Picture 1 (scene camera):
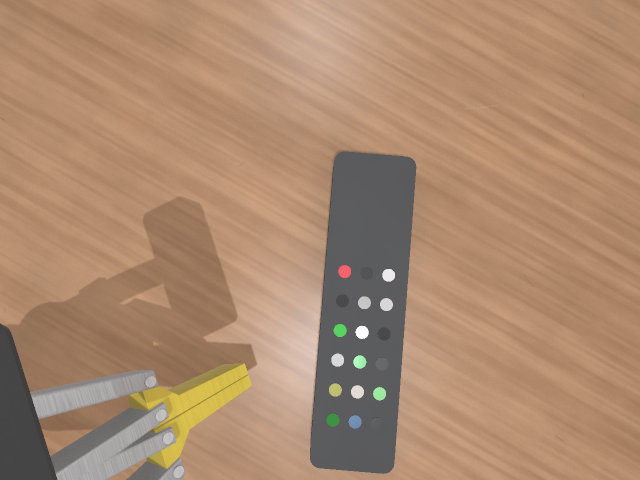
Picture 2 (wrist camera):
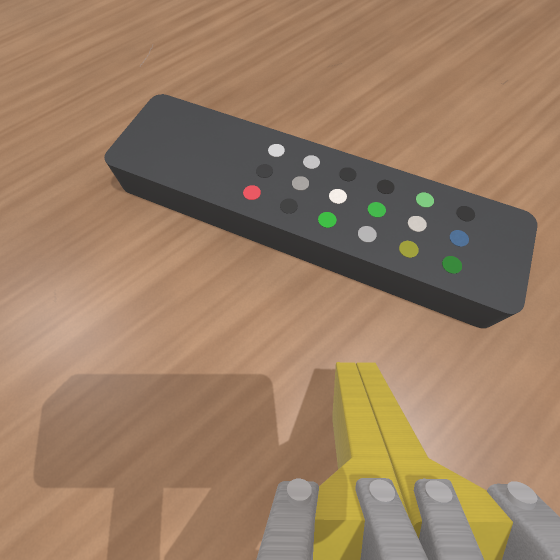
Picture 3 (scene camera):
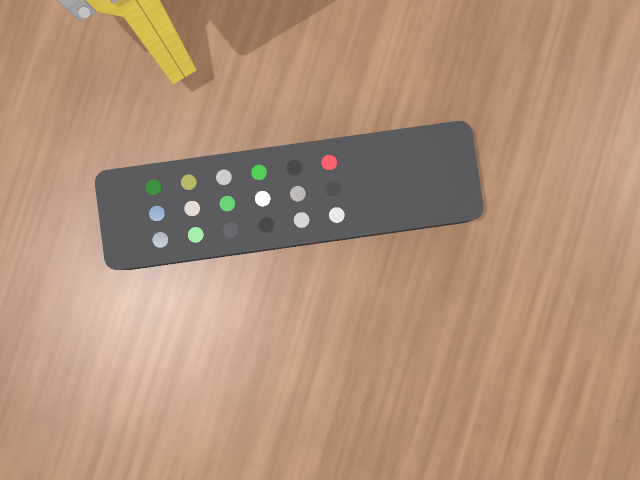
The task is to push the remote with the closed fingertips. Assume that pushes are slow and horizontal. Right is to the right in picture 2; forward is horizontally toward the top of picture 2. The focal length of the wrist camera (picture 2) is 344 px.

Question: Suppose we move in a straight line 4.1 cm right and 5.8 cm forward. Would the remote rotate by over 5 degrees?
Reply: Yes
